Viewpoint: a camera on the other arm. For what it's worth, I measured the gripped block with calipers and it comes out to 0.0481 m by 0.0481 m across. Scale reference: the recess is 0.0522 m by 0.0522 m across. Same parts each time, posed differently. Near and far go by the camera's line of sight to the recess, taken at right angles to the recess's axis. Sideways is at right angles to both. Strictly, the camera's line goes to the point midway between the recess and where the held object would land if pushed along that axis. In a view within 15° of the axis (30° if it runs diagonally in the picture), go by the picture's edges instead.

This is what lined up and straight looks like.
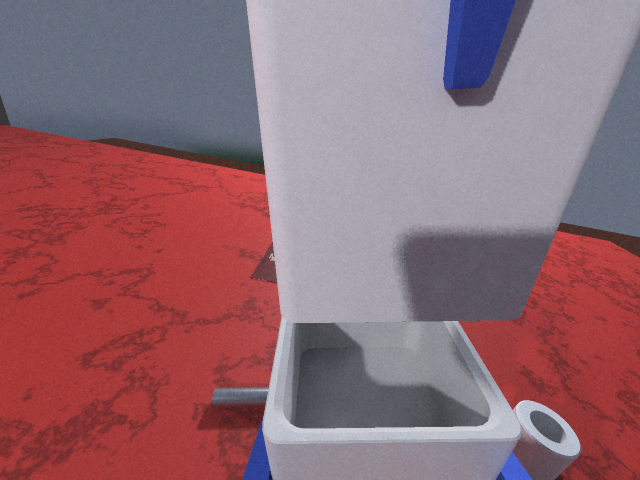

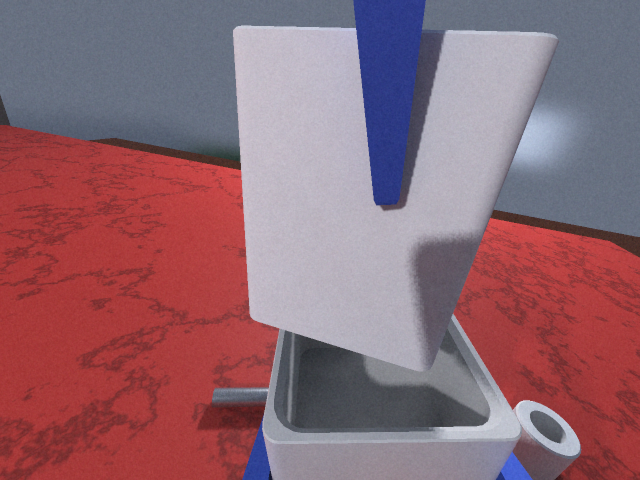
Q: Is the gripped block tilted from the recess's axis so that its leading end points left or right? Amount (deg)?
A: left, 5°

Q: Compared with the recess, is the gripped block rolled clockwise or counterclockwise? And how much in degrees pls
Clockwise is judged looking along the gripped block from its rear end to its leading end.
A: clockwise, 18°

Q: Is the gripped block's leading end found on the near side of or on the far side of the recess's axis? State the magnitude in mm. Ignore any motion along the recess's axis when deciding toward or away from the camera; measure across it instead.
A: far side, 6.2 mm

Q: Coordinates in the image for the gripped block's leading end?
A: [351, 289]

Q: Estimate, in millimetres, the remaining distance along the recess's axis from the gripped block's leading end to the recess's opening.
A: 12.8 mm

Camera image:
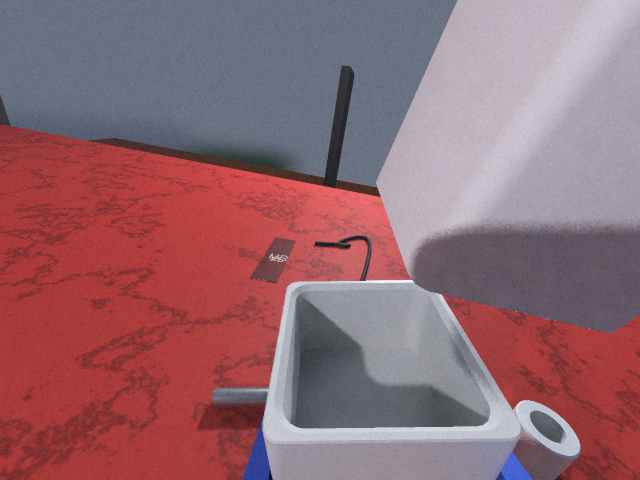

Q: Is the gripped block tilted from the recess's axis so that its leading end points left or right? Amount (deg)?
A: left, 20°

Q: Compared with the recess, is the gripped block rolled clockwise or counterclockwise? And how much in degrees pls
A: 0°

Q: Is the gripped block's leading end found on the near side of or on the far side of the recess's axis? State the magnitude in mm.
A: far side, 10.2 mm

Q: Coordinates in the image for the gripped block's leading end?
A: [470, 241]

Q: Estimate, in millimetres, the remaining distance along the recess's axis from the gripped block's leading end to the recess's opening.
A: 33.0 mm

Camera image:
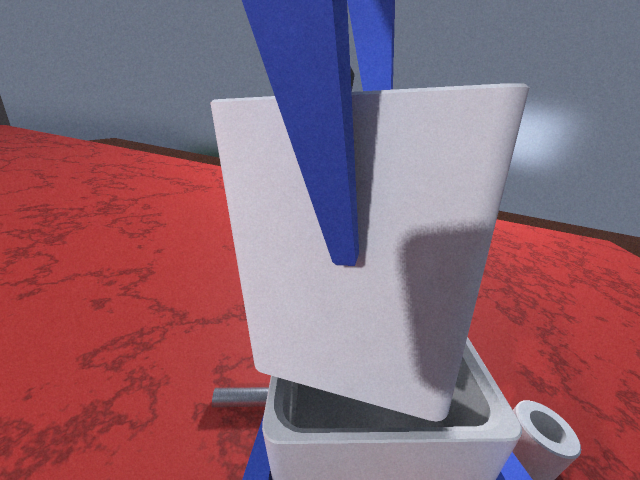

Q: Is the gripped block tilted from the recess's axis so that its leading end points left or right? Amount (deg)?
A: right, 1°

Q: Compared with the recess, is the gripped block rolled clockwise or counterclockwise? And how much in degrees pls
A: clockwise, 19°

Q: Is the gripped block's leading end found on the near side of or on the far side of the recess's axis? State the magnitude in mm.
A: near side, 1.1 mm

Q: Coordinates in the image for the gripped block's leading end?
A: [358, 327]

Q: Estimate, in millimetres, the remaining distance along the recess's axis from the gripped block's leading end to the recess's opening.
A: 4.0 mm

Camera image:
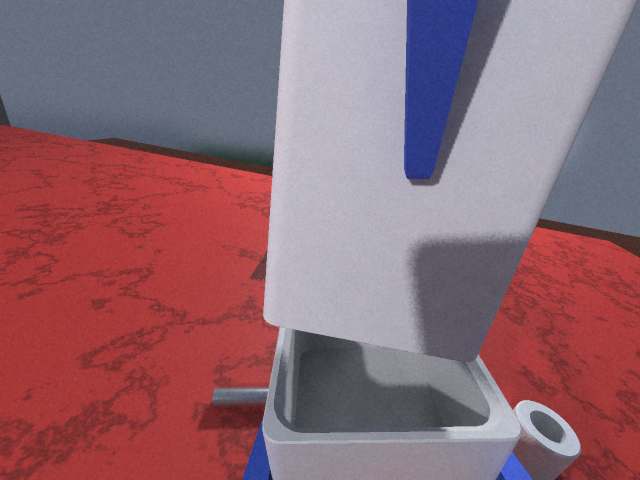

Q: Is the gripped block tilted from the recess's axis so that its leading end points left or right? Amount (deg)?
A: left, 7°

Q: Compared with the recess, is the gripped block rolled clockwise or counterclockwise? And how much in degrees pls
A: clockwise, 7°

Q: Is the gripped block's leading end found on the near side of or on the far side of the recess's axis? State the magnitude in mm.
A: far side, 1.5 mm

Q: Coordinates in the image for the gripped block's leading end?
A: [364, 287]

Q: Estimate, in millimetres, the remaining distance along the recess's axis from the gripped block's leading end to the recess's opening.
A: 17.5 mm

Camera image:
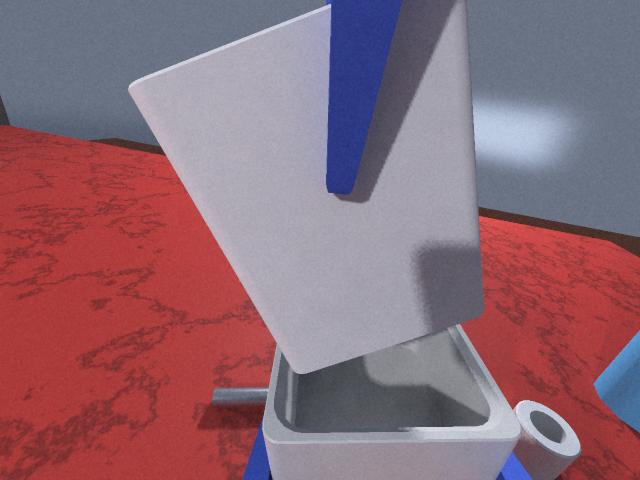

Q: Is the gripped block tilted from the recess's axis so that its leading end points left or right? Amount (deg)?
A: right, 17°

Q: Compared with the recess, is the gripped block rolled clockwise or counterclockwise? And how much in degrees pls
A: counterclockwise, 6°

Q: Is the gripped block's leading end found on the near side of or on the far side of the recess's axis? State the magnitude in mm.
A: far side, 4.5 mm

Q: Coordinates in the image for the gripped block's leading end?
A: [364, 285]

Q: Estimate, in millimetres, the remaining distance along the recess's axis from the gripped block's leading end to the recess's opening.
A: 16.0 mm

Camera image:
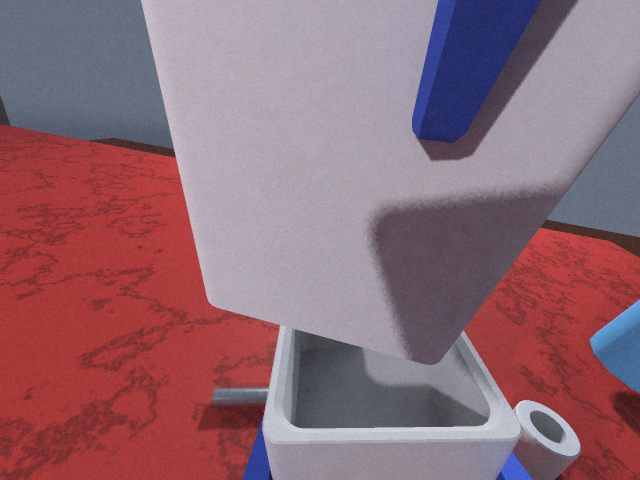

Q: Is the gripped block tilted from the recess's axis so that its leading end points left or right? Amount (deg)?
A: left, 9°

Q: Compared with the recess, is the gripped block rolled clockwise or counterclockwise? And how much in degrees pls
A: clockwise, 13°

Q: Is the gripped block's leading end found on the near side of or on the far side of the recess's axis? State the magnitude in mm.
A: near side, 3.9 mm

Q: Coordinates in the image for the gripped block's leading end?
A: [338, 256]

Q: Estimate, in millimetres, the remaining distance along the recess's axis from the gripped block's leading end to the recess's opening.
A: 30.8 mm
